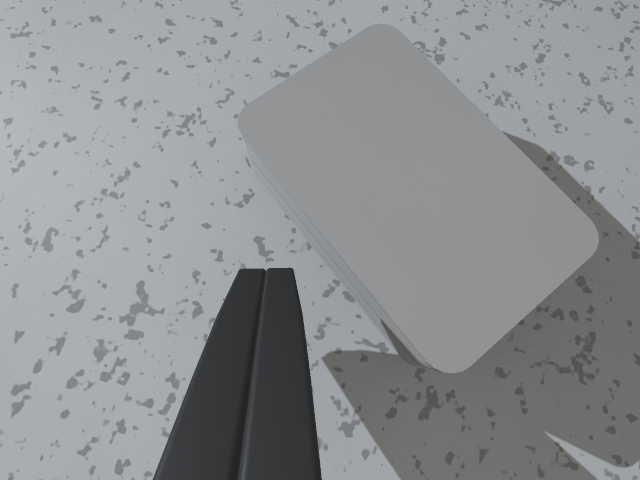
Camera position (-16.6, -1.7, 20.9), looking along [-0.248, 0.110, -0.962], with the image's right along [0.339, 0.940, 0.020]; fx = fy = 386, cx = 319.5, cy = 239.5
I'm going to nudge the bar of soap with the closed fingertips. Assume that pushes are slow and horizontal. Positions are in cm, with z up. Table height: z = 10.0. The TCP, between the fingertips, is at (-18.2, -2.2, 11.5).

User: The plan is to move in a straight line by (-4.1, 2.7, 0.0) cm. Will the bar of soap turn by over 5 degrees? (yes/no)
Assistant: yes

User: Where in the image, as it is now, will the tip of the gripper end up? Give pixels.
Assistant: (316, 120)

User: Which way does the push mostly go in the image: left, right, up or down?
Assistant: up

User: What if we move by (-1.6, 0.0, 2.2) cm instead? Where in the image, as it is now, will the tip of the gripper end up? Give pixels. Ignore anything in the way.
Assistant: (233, 200)
